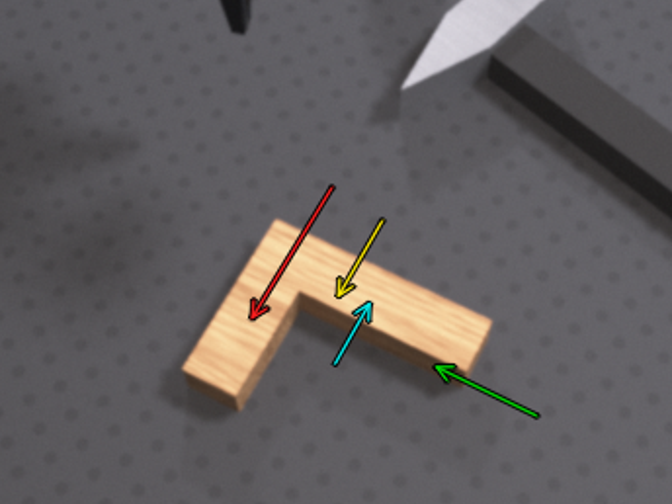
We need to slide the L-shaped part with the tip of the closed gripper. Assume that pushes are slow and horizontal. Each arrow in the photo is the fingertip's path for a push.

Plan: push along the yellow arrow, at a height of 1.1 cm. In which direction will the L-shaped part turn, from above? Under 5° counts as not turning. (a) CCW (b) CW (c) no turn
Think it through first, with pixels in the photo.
The push goes from [382, 220] to [338, 295].
In the photo, it goes mostly down.
The center of mass is at [326, 314].
The push's line passes through the center of mass.
Pushing down, through the center of mass, slides it with almost no turn.
Answer: c
